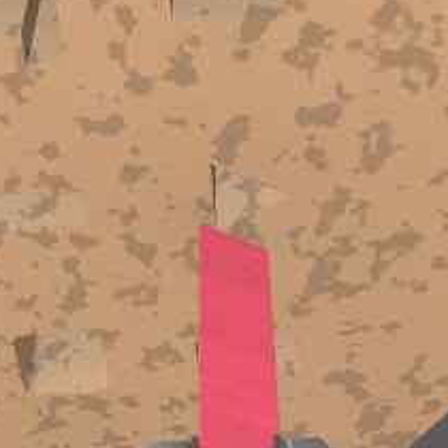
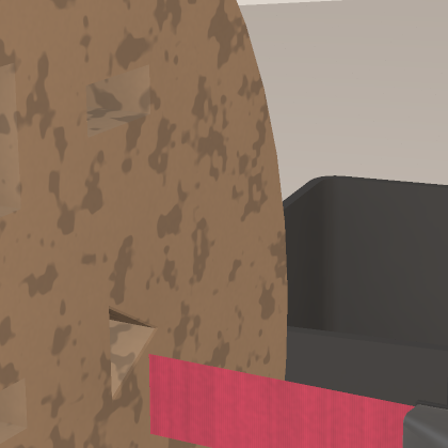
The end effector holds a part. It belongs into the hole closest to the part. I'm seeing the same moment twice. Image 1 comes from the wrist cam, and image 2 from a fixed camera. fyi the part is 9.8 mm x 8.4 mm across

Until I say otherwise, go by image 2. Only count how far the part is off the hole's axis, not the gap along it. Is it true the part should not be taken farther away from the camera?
No
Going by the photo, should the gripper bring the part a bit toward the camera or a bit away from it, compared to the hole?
A bit away from the camera, 0.7 mm.
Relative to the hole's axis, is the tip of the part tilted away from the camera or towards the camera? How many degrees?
0 deg
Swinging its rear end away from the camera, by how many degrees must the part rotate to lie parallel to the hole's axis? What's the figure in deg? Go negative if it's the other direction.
0
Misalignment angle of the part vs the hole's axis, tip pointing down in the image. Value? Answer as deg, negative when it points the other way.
0
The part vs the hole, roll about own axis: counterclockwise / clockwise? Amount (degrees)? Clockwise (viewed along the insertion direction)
1 deg clockwise
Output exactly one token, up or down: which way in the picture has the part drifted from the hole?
down
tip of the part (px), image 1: (223, 251)
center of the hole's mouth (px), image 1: (239, 199)
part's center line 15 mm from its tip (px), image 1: (225, 338)
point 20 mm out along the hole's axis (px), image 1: (244, 310)
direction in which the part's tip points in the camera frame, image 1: [0.01, -0.65, 0.76]
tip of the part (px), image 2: (162, 386)
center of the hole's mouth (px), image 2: (126, 345)
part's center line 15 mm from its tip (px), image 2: (275, 409)
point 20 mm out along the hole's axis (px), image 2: (274, 374)
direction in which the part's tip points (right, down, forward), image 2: [-0.86, -0.10, 0.50]
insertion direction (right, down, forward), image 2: [-0.86, -0.11, 0.50]
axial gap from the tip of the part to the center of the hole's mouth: 6.4 mm
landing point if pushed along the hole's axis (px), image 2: (117, 376)
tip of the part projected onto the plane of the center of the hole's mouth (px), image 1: (222, 218)
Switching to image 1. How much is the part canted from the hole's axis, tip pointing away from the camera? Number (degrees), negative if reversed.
0
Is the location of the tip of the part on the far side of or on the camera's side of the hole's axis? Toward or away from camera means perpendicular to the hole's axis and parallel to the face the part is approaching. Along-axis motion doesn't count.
far side
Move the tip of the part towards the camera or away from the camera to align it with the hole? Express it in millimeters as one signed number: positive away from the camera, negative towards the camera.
-3.2
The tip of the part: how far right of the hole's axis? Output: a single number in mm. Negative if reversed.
-2.2
